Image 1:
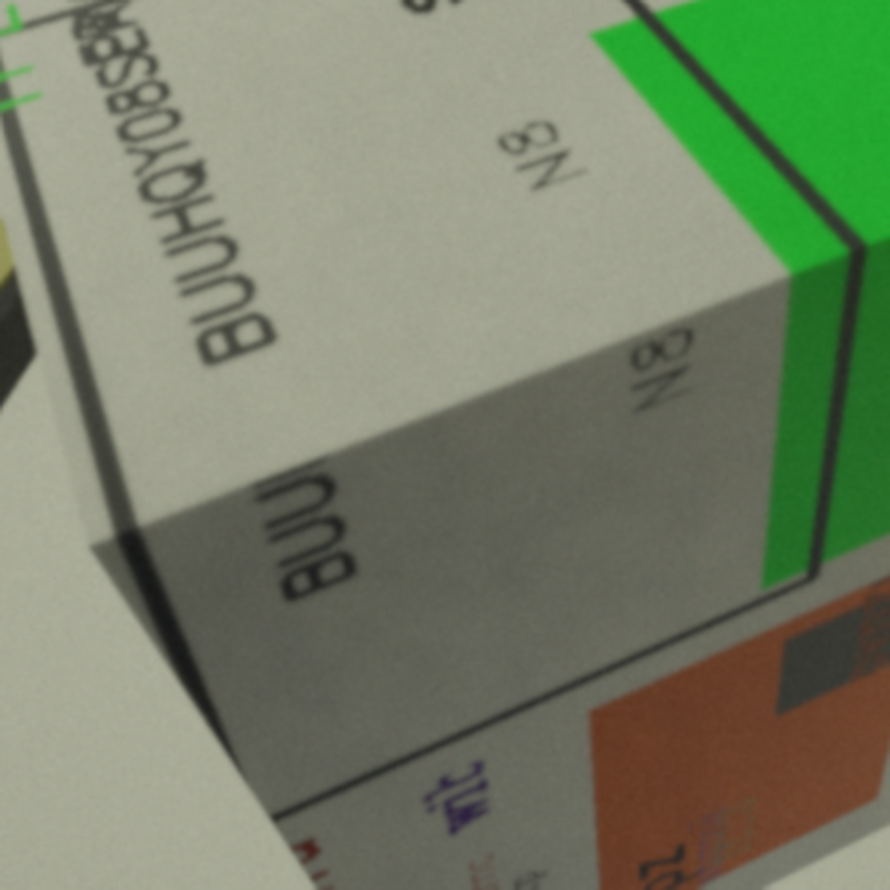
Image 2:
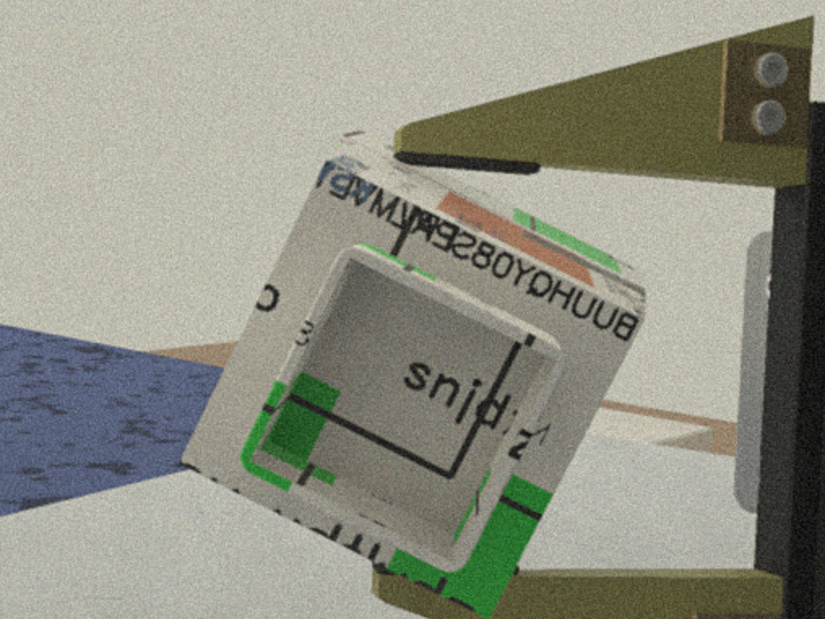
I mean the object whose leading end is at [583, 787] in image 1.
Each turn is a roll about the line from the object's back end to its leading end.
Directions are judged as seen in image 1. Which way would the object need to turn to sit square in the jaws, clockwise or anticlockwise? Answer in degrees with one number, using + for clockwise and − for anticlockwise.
24
